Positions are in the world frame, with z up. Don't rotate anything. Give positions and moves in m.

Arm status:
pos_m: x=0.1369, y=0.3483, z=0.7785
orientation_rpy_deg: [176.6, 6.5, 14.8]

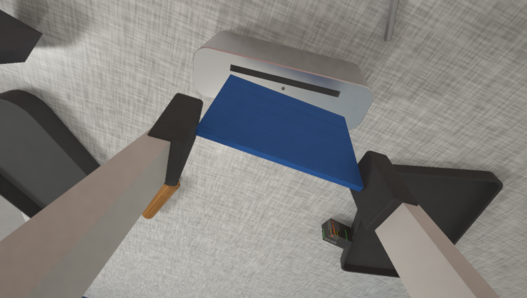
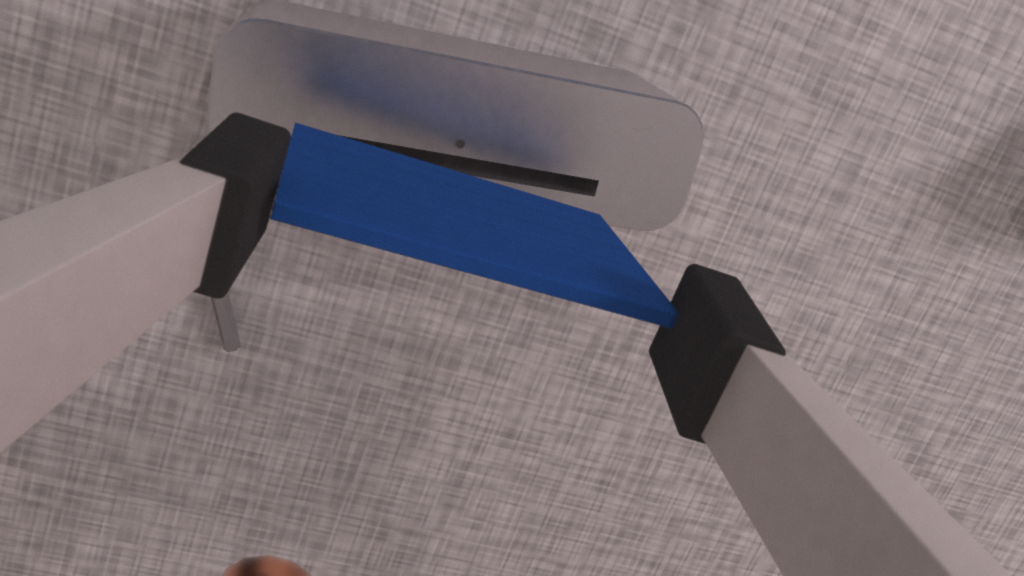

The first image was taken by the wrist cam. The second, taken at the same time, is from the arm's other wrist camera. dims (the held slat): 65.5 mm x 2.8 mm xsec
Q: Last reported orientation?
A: [176.6, 6.5, 14.8]
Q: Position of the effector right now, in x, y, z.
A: x=0.1369, y=0.3483, z=0.7785
